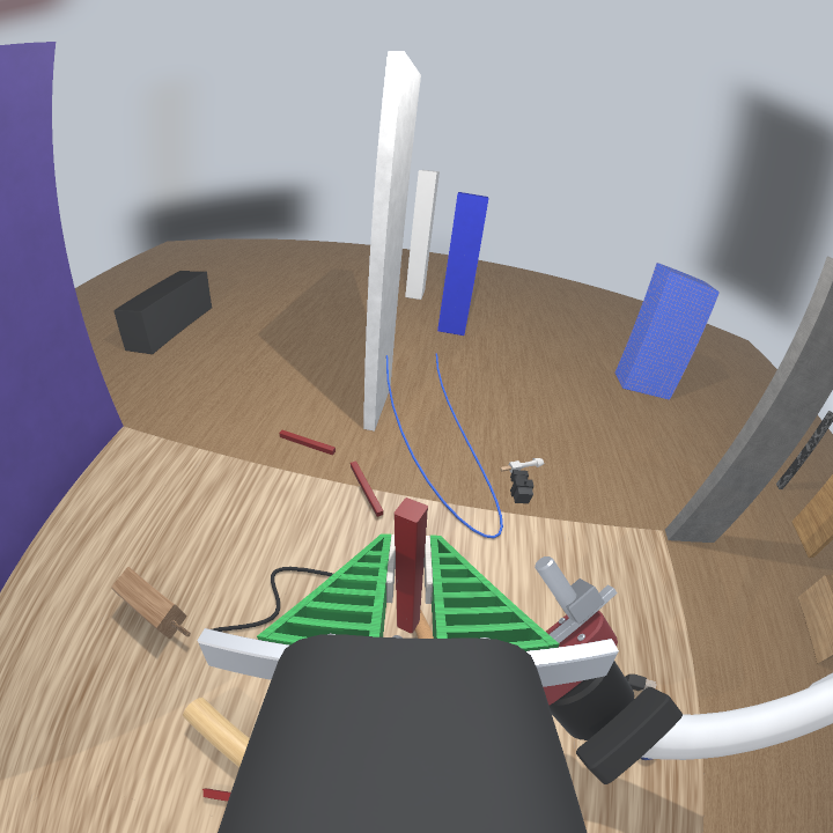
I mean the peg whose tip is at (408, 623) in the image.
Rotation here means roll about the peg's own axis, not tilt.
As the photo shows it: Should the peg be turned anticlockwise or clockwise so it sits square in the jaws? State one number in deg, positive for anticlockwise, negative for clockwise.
27
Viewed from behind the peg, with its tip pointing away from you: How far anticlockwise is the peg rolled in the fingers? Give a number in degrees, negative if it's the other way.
-27
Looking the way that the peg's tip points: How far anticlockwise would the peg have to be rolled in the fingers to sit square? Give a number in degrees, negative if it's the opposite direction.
27
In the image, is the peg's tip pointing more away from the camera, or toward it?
away
